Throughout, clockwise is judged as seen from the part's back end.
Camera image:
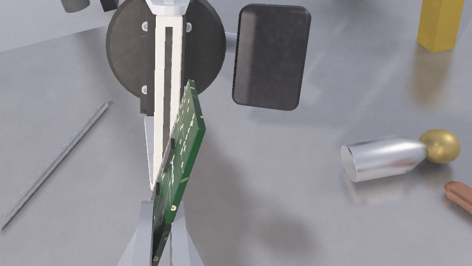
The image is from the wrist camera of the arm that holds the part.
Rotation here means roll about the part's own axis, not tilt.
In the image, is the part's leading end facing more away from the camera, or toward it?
Away
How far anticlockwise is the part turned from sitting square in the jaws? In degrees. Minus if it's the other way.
-15
